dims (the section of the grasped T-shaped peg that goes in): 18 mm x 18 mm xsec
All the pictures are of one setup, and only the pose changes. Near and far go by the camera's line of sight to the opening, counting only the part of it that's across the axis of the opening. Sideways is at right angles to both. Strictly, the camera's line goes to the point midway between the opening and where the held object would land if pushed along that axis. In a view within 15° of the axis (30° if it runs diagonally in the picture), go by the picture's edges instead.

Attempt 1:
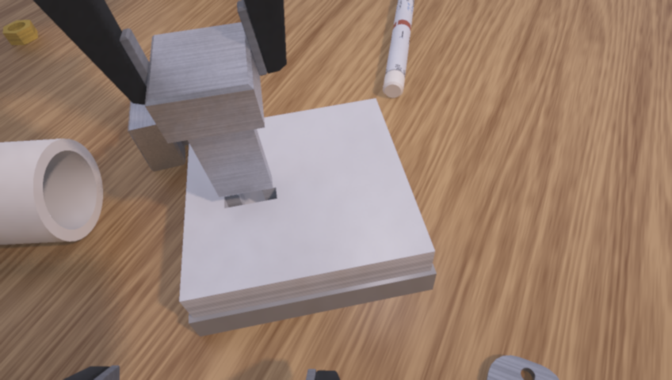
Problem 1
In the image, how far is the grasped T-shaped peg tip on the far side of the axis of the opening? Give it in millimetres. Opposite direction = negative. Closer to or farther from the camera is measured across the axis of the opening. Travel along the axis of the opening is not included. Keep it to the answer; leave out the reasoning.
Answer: 0.0
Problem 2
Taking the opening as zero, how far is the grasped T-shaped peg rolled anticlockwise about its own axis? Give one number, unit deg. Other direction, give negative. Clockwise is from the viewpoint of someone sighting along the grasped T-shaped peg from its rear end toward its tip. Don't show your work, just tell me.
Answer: -1
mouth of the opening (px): [249, 183]

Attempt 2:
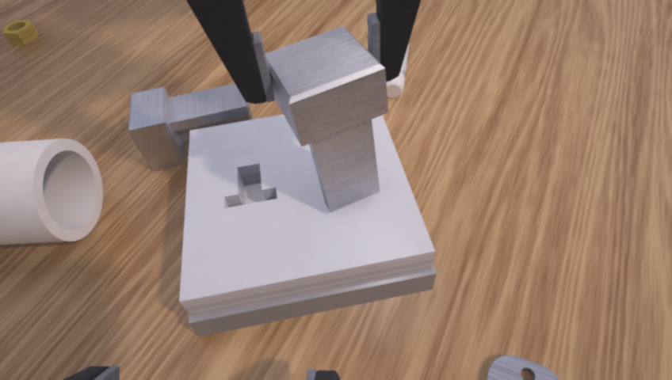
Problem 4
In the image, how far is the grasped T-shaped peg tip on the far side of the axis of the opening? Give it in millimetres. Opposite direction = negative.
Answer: -11.6
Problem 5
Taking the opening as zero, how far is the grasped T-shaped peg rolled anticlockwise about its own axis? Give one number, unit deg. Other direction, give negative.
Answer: +12
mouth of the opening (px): [249, 183]

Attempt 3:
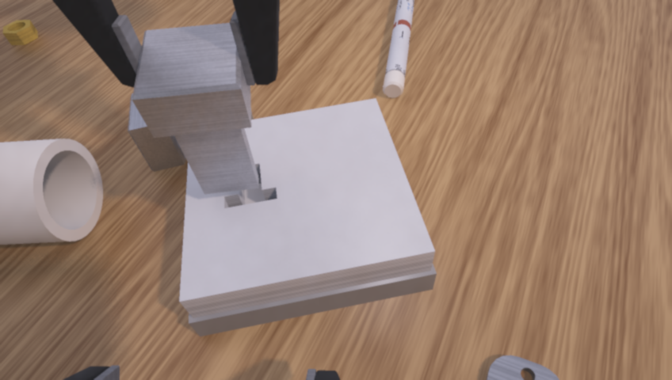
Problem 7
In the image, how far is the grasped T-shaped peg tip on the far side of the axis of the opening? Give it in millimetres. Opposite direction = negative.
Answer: +2.6
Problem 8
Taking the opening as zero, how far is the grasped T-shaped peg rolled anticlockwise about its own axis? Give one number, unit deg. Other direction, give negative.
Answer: -3
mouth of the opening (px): [249, 183]

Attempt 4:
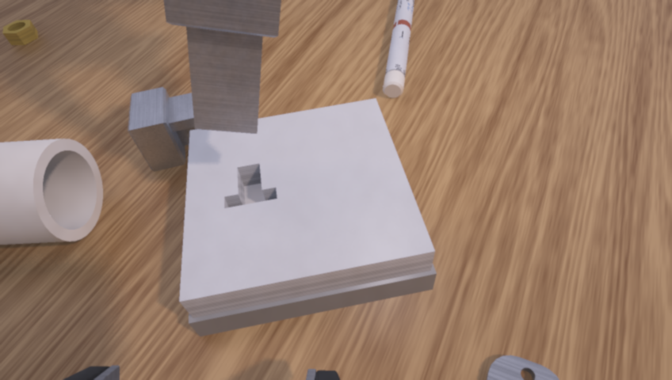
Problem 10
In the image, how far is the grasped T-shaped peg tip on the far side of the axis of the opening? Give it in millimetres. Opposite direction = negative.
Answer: +4.6
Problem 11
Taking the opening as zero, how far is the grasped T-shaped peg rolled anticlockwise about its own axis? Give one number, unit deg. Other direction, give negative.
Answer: -6
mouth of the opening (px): [249, 183]

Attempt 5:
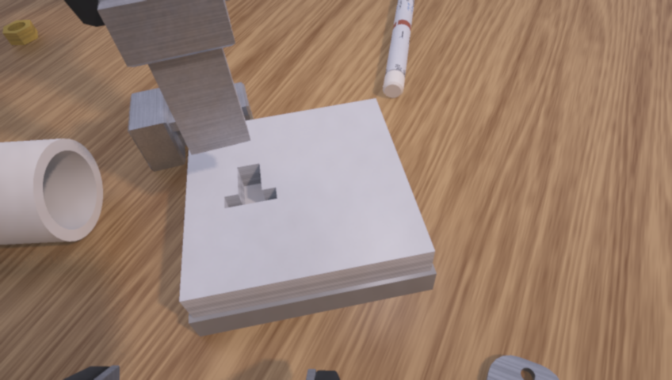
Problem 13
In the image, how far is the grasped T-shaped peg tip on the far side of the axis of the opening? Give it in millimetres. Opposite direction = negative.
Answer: +3.8
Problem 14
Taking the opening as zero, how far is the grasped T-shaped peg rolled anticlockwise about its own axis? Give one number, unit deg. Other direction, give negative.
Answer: +6
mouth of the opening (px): [249, 183]

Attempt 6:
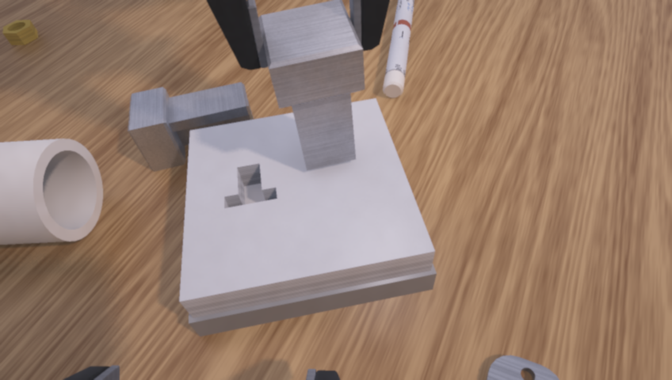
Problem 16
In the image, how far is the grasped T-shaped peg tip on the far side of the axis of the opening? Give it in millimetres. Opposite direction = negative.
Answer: +7.1
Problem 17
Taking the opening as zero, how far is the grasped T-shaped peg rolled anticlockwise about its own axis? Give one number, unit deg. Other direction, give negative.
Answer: +2
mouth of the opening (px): [249, 183]

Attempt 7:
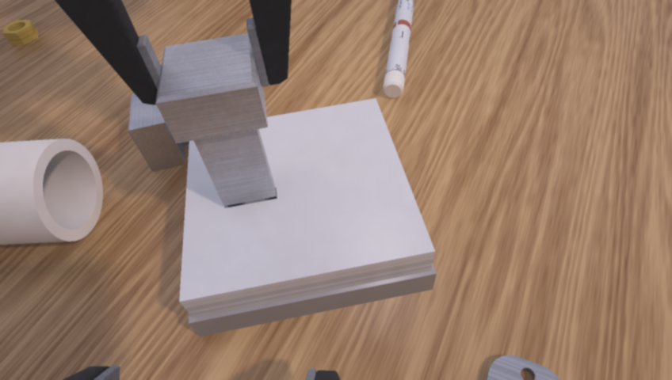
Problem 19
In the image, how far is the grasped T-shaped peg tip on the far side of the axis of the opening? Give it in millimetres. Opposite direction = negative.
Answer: 0.0
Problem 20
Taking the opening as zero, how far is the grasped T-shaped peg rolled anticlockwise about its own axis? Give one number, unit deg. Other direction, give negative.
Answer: 0
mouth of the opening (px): [249, 183]

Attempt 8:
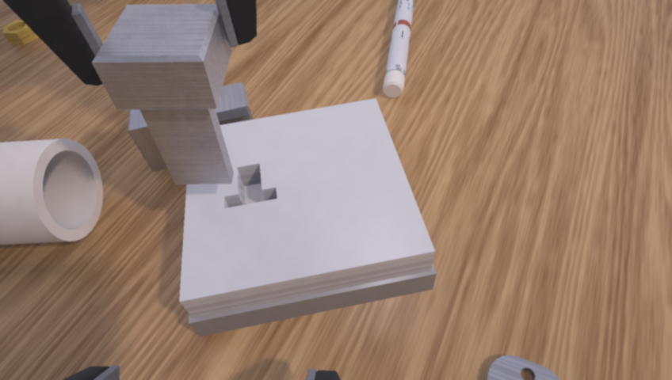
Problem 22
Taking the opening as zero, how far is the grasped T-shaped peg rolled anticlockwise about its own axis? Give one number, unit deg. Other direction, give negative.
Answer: -10
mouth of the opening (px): [249, 183]
